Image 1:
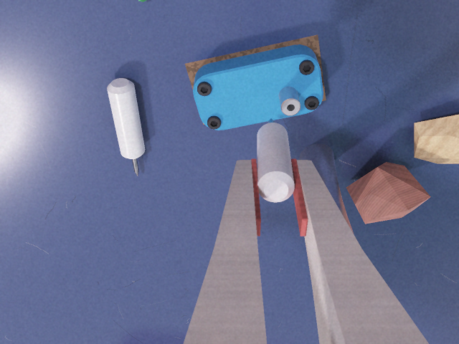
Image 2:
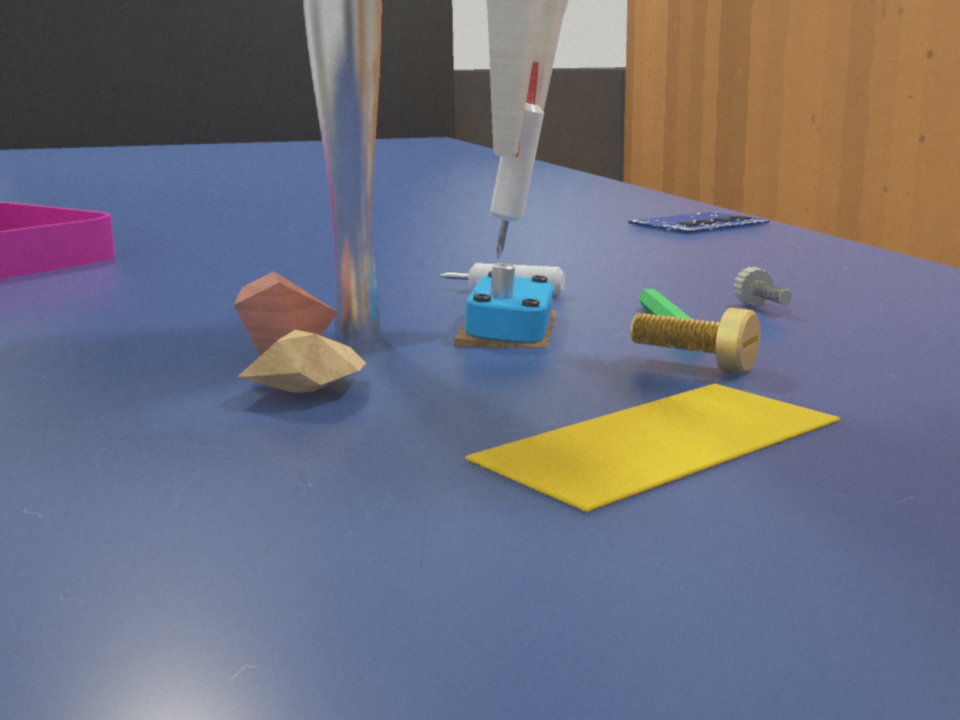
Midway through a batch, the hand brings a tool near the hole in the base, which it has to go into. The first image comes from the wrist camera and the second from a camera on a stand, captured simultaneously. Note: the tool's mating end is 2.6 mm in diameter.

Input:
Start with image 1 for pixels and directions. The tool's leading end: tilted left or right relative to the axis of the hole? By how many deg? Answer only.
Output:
right, 1.3°
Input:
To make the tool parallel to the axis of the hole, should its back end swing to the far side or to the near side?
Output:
far side
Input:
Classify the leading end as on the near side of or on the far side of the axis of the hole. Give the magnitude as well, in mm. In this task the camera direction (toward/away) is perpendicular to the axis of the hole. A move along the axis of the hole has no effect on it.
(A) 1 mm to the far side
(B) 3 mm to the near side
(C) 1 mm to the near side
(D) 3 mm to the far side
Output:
D
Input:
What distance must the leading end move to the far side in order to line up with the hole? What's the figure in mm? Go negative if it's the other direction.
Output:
-3
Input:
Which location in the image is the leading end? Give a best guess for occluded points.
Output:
(271, 118)
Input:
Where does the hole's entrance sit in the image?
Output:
(290, 107)
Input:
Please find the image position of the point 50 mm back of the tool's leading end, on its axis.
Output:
(275, 184)
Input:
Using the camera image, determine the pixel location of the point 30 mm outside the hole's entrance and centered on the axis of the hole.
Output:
(299, 149)
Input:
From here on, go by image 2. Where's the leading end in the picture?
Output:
(497, 259)
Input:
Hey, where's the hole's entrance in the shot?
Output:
(503, 265)
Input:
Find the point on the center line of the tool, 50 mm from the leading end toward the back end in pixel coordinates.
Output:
(526, 114)
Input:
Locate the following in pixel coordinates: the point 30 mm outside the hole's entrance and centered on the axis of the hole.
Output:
(511, 176)
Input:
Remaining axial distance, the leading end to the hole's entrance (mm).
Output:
0 mm
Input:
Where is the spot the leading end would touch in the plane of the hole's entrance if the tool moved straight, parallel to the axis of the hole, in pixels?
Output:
(497, 259)
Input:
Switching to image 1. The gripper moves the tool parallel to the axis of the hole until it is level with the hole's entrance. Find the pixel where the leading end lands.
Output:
(271, 118)
